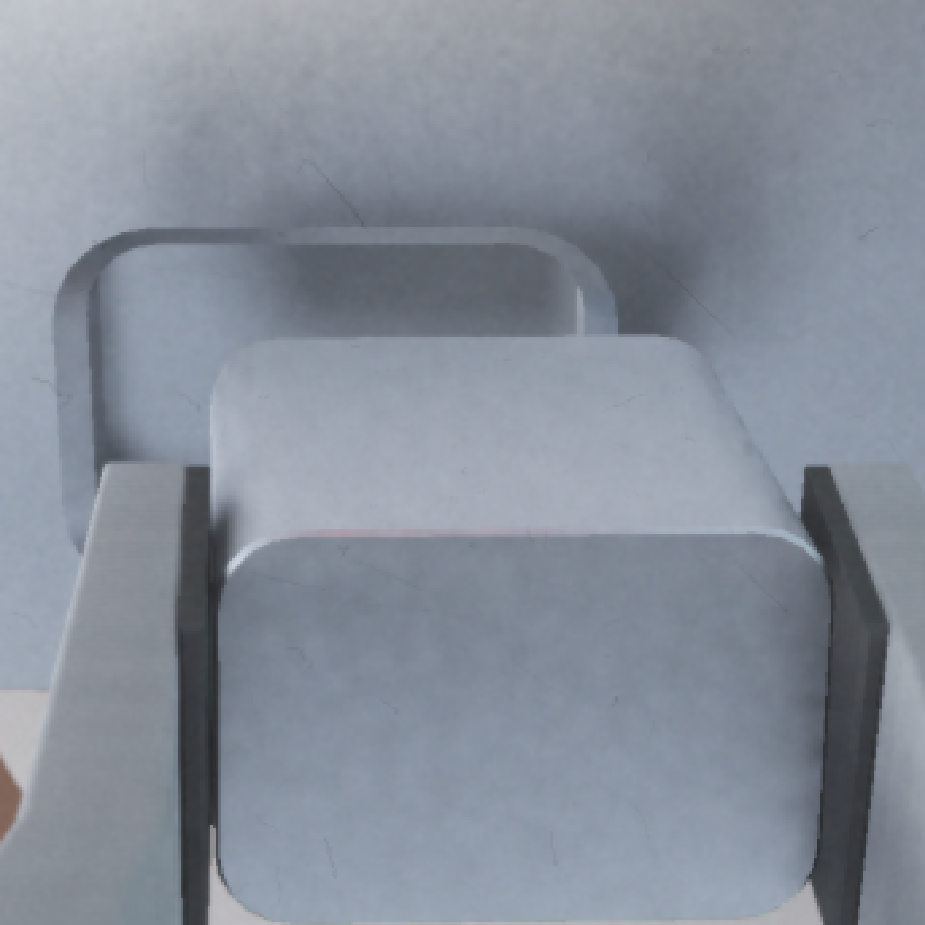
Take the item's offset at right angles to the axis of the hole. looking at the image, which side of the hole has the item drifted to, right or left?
right
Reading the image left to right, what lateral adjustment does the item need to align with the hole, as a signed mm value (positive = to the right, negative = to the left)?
-8 mm
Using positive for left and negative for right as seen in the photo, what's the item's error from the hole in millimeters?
-8 mm
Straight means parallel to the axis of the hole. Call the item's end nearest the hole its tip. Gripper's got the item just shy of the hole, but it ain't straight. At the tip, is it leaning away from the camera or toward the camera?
Away
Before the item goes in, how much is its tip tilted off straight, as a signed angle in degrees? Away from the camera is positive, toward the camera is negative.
+6°
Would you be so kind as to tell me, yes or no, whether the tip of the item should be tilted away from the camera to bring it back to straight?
No
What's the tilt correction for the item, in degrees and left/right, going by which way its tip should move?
4° right
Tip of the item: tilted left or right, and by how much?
Left by 4°
